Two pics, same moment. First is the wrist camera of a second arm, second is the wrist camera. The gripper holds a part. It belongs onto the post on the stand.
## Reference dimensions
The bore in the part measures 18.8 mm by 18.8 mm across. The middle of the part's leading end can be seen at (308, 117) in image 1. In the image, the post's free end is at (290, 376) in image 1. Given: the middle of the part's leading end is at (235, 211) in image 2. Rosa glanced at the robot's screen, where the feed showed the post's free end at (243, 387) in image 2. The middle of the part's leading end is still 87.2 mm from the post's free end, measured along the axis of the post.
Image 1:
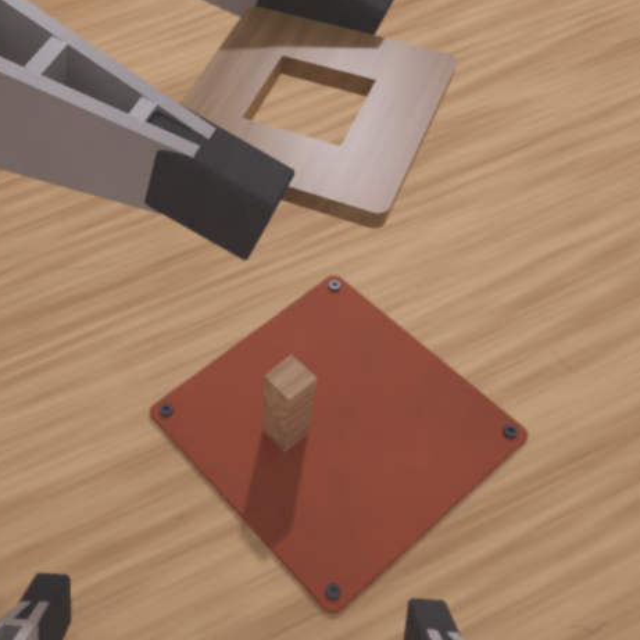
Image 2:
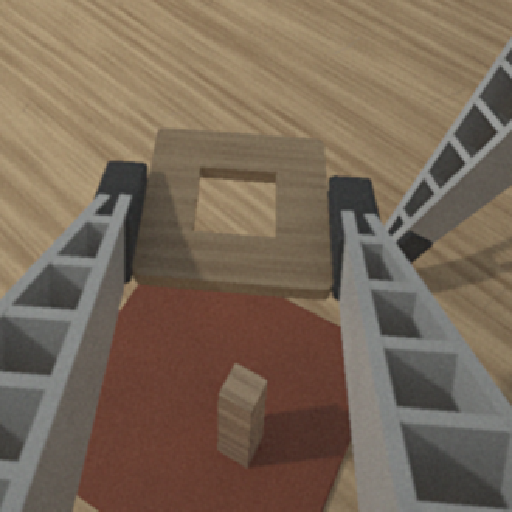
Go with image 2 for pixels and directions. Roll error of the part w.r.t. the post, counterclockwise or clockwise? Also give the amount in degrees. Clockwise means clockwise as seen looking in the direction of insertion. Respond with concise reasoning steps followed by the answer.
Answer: Across its leading end, its midline runs from (146, 204) to (326, 218)
Matched to the post, that would run from (159, 175) to (319, 251)
So it's rolled about 25° counterclockwise
Answer: counterclockwise, 25°
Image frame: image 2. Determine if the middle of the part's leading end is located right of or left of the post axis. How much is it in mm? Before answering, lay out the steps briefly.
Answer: Leading end at (235, 211), post at (243, 387)
Gap along the axis ≈ 87.2 mm
Pushed straight on, it lands at (229, 394)
Its miss has a component of 13.3 px left
Scale that way ≈ 3.3 px/mm
Offset = 13.3 / 3.3 = 4.0 mm
Answer: left, 4.0 mm
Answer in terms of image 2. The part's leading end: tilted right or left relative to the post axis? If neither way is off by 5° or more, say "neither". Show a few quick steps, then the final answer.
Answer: Leading end at (235, 211)
10 mm back along its center line: (237, 183)
If it were straight, that would be at (236, 184)
The difference has a component of 0.5 px right
At about 4.32 px/mm, that's 0.5 / 4.32 = 0.1 mm
Its top leans asin(0.1 / 10) = 1° that way, so its leading end points left
Answer: neither
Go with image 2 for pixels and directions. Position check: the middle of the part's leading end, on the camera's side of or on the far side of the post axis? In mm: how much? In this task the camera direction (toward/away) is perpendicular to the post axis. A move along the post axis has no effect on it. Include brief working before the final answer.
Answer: Image 2: leading end at (235, 211), post at (243, 387)
Image 1: leading end at (308, 117), post at (290, 376)
Let g be the gap along the axis, d the offset away from image 2's camera, and s the offset to the right in image 2
s ≈ -4.0 mm
In image 2 it looks 36.6 mm out along the axis: 0.45 g + 0.9 d + 0.01 s = 36.6
In image 1 it looks 48.9 mm out along the axis: 0.52 g - 0.26 d - 0.82 s = 48.9
Solving: g = 86.5 mm, d = -2.5 mm
Answer: camera's side, 2.5 mm
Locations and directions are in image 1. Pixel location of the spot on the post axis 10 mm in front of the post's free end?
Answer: (292, 358)
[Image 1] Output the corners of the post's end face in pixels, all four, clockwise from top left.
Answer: (264, 375), (291, 354), (317, 378), (289, 399)
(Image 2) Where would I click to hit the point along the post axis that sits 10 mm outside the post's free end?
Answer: (244, 370)
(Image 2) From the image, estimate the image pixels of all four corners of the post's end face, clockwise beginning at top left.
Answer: (235, 362), (267, 380), (250, 413), (218, 394)
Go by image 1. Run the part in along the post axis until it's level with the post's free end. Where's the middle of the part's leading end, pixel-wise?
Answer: (287, 363)
